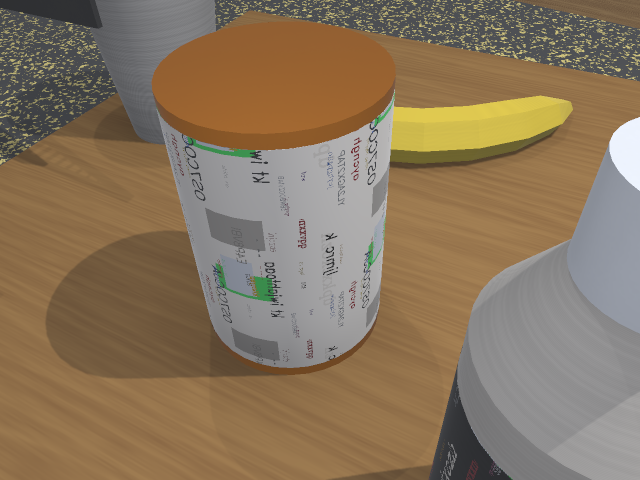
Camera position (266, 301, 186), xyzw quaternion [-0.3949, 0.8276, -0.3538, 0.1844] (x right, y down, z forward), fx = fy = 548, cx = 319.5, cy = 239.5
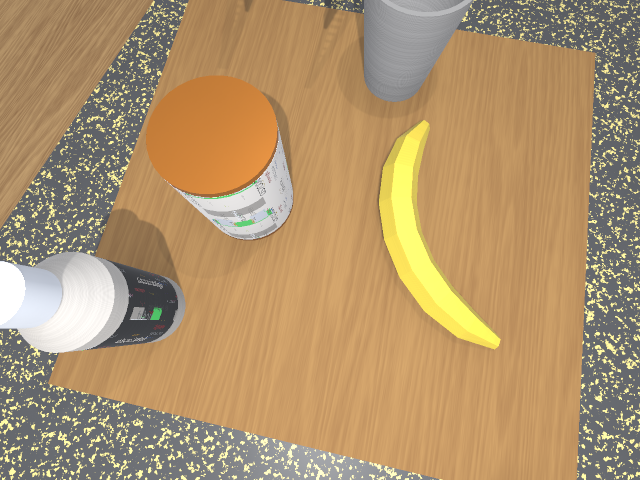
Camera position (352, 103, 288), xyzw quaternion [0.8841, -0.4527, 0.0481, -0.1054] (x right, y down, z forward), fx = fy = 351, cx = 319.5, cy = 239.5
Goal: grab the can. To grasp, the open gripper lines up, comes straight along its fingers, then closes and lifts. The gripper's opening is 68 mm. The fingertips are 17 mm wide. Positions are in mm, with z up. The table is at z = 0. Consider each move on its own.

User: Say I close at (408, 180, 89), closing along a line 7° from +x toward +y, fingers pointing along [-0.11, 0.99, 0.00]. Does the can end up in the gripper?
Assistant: No

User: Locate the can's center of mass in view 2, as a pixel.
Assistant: (235, 172)

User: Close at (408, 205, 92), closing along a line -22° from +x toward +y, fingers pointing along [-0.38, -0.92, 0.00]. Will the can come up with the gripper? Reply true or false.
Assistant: false
